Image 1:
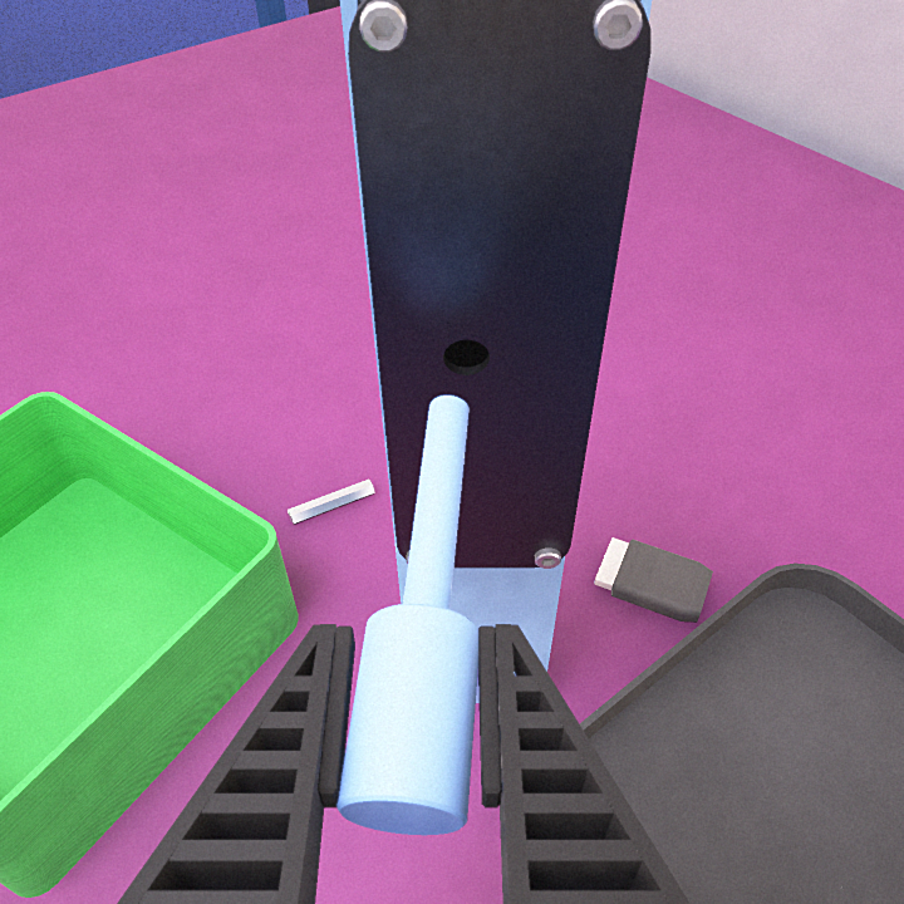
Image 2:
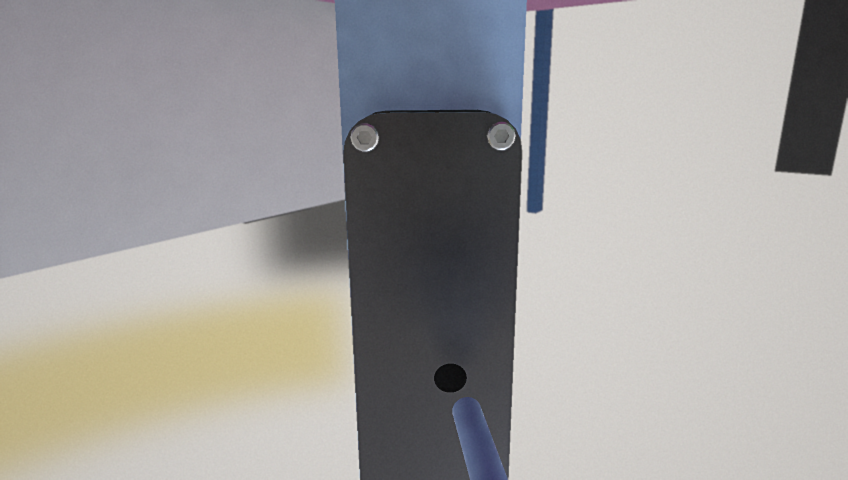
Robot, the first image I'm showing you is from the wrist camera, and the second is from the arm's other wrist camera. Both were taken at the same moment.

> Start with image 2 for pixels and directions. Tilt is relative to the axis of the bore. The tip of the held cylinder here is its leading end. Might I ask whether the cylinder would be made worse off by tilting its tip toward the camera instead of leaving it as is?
No
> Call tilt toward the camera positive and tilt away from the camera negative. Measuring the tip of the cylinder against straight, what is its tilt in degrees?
-4°
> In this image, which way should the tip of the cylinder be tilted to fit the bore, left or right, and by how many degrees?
Right, 5 degrees
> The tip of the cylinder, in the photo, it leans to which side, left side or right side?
left
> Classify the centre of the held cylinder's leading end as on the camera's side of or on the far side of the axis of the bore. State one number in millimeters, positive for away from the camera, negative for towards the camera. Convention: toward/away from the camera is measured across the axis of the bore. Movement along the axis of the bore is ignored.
1
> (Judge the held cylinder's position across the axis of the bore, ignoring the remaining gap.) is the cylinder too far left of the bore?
no
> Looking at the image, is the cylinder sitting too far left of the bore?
No
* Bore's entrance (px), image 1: (466, 357)
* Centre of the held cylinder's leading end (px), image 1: (449, 408)
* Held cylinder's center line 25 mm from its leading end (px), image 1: (435, 523)
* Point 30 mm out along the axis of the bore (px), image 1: (467, 472)
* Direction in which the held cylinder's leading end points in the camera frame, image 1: [0.09, -0.78, 0.62]
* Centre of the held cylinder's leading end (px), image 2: (466, 410)
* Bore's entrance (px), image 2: (450, 378)
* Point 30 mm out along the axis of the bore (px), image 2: (457, 450)
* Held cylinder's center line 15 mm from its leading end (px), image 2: (477, 445)
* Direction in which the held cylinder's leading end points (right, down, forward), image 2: [-0.09, -0.20, 0.98]
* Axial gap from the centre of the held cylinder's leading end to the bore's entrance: 15 mm
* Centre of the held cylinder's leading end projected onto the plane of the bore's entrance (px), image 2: (462, 379)
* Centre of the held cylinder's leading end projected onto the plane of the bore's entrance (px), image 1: (449, 356)
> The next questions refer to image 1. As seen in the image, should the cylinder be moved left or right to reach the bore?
Right
